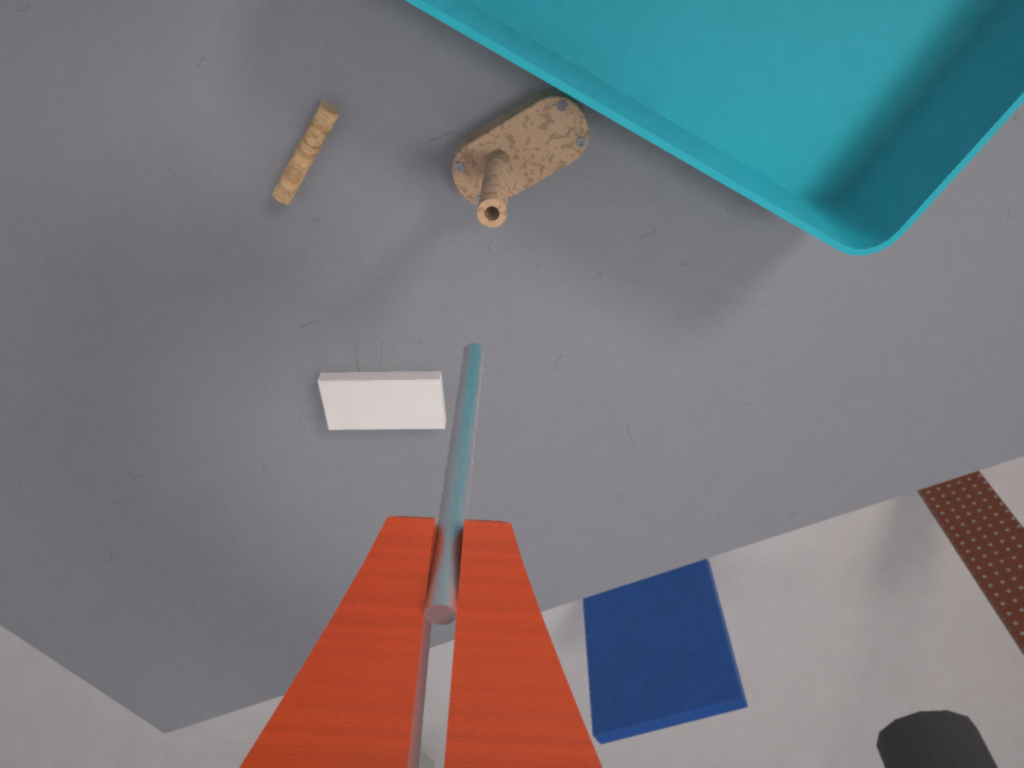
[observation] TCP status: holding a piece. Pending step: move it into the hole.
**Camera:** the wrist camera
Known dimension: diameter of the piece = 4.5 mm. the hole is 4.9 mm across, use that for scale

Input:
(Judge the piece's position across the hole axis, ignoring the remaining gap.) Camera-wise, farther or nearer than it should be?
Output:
Nearer
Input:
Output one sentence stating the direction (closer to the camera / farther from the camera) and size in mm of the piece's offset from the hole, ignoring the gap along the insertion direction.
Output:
The piece is 2.1 mm closer to the camera.
